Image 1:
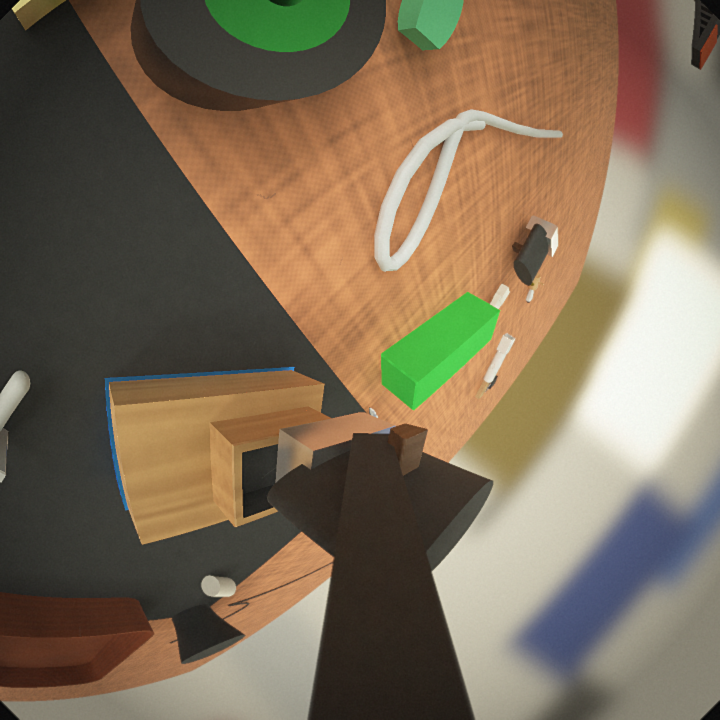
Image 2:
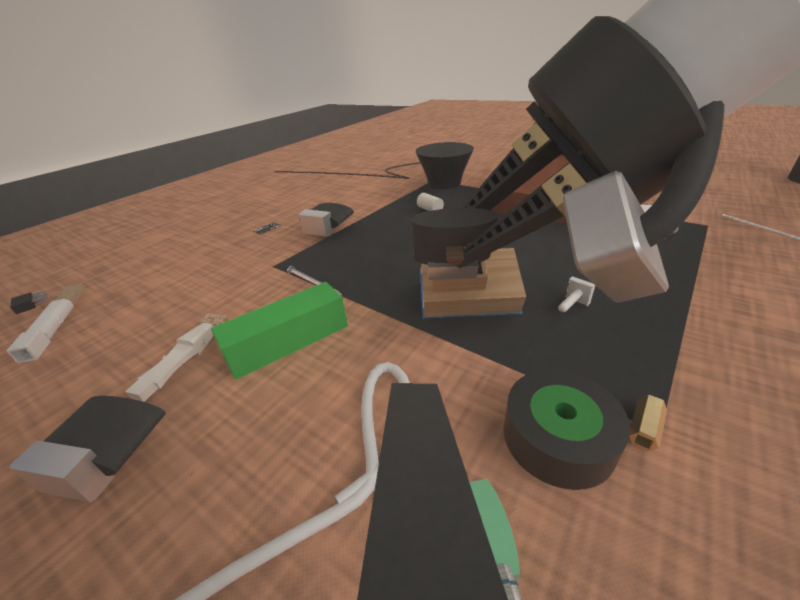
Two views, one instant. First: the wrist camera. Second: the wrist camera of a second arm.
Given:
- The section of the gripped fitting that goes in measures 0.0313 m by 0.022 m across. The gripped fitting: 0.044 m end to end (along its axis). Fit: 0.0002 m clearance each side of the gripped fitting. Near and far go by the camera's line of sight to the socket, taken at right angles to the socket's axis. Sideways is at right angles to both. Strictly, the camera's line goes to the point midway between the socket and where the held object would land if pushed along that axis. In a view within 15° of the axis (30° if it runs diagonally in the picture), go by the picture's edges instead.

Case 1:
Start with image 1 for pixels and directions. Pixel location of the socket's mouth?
(288, 473)
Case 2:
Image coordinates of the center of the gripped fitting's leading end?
(319, 453)
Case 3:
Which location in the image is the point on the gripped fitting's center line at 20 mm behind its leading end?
(372, 485)
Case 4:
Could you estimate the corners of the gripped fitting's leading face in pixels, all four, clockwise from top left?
(279, 428), (358, 412), (348, 470), (274, 497)
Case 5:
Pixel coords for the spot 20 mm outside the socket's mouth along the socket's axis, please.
(335, 508)
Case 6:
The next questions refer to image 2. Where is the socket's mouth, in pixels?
(458, 262)
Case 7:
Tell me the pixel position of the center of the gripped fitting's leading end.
(451, 267)
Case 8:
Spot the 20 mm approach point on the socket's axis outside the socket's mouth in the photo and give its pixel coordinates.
(459, 242)
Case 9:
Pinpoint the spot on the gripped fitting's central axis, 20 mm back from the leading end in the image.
(452, 246)
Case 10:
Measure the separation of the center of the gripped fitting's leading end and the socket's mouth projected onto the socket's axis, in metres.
0.0060
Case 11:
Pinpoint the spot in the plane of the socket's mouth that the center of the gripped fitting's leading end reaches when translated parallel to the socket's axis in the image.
(450, 272)
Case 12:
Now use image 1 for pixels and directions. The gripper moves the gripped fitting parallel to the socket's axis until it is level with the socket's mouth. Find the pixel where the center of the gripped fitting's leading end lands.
(305, 444)
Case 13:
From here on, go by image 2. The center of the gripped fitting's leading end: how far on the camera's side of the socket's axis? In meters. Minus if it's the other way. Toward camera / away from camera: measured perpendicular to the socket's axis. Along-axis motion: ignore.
0.0092
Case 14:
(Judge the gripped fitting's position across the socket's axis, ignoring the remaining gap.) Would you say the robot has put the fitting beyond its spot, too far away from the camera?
No
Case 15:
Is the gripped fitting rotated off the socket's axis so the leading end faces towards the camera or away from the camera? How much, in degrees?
0.0°
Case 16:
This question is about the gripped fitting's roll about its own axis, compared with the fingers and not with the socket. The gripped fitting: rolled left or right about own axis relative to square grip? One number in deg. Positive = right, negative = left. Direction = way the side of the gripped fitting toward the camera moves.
-13.4
